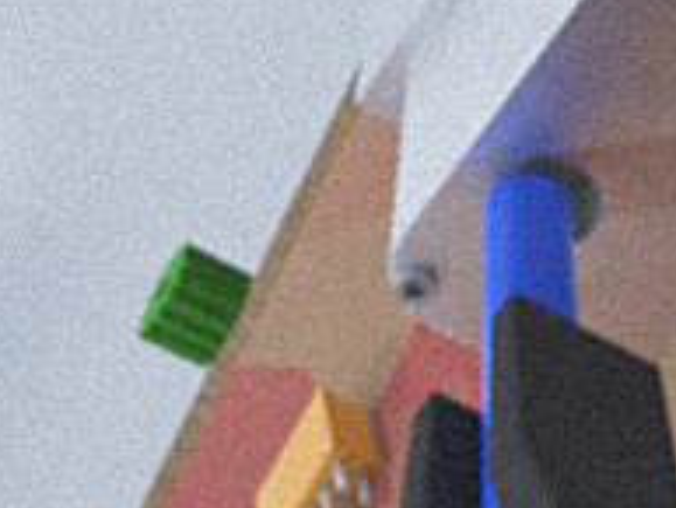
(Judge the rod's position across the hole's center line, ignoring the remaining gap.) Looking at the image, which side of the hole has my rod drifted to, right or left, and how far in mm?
Left, 2.6 mm
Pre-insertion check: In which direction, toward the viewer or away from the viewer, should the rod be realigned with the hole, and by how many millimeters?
Away from the viewer, 1.7 mm
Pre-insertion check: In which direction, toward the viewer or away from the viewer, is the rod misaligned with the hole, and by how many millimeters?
Toward the viewer, 1.7 mm
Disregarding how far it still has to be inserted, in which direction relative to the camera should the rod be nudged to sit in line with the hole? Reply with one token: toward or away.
away
